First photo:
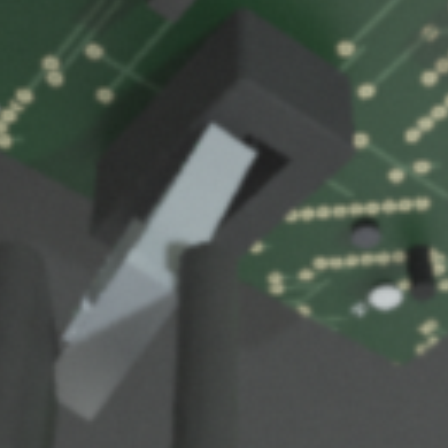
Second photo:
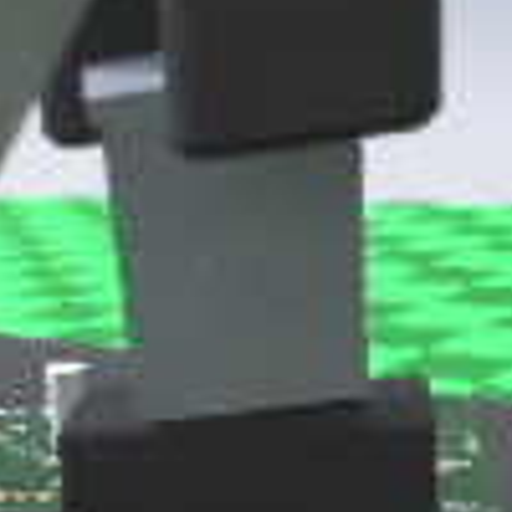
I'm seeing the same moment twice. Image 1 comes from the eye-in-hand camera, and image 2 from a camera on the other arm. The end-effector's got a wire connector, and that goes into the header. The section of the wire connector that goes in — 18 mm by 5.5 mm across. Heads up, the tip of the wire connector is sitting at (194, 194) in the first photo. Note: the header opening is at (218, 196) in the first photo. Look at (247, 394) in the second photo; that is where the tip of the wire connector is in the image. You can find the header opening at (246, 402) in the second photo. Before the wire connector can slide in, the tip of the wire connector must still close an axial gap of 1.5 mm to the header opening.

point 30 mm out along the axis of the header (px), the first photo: (215, 411)
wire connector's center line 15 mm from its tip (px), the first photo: (151, 268)
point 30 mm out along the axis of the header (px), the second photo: (230, 24)
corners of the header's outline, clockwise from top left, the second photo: (136, 396), (363, 390), (363, 408), (127, 415)
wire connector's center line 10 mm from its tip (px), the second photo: (239, 285)
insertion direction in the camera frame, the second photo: [0.09, 0.96, 0.26]
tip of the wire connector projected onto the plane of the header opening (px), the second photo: (248, 412)
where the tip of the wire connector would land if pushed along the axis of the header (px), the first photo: (194, 185)

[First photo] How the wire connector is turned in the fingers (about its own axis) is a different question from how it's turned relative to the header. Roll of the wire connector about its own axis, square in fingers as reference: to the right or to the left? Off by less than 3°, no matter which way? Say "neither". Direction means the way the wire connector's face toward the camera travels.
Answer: right

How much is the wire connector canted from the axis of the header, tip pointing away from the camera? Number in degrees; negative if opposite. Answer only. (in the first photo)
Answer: 12

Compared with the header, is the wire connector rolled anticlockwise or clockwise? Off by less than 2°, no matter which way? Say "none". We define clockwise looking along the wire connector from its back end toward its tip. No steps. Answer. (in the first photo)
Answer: anticlockwise

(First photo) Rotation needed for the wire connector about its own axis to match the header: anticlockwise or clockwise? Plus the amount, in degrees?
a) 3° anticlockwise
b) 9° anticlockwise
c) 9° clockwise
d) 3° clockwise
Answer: c

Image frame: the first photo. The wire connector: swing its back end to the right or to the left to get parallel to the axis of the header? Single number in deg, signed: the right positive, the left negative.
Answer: 16

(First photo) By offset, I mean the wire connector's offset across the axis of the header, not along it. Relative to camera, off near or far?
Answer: Near

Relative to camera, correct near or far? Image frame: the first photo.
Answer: Far

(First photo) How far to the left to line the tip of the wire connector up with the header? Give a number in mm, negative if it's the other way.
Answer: -2.7

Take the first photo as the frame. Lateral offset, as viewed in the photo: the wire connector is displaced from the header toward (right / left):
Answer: Left
